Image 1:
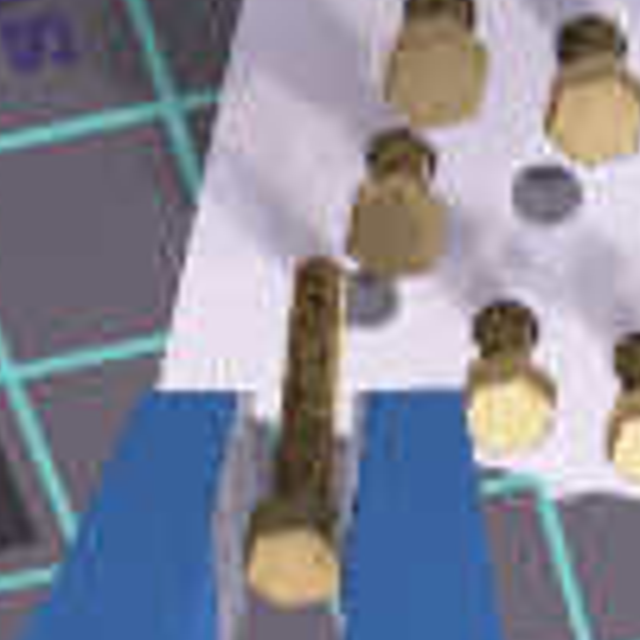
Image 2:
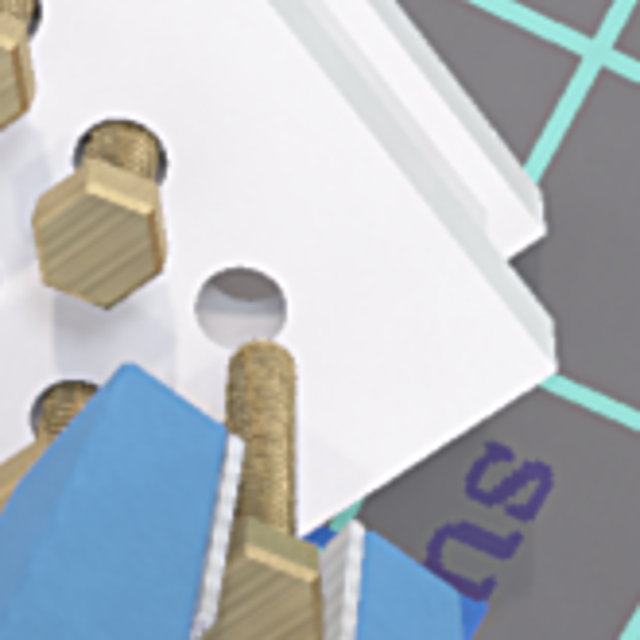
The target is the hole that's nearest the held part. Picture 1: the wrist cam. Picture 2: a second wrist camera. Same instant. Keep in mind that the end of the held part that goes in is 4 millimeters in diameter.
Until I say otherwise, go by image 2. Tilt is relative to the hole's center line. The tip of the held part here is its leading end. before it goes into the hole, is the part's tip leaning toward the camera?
no

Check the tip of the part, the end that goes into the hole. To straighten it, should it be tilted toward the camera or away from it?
Toward the camera

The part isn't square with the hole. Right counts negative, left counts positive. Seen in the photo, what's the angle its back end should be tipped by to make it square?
1.8°

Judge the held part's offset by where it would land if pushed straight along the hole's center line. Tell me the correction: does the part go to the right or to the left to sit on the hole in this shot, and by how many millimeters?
To the left, 1.6 millimeters

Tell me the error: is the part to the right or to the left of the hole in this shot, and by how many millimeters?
To the right, 1.6 millimeters

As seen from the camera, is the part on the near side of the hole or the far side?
far

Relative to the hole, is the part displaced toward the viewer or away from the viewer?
Away from the viewer

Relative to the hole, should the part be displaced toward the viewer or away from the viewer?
Toward the viewer
